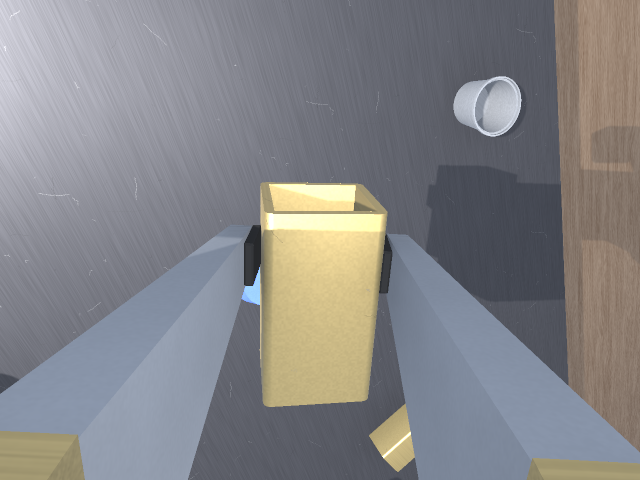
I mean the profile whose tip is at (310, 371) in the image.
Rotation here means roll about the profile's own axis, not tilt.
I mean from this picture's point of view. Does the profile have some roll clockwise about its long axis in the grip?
no
